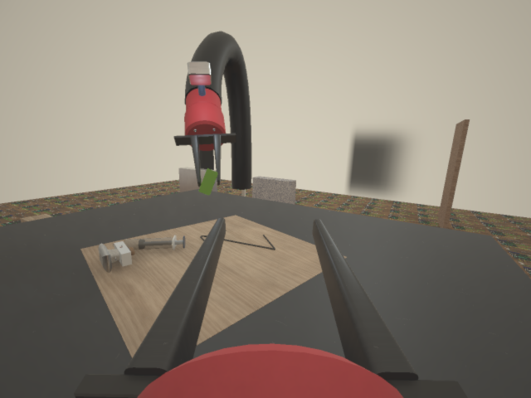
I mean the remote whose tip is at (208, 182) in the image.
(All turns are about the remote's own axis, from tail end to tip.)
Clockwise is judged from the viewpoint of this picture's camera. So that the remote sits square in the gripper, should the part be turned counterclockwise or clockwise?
Counterclockwise

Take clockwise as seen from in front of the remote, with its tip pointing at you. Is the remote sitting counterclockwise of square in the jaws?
No

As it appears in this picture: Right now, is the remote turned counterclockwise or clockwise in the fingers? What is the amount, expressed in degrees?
26° clockwise
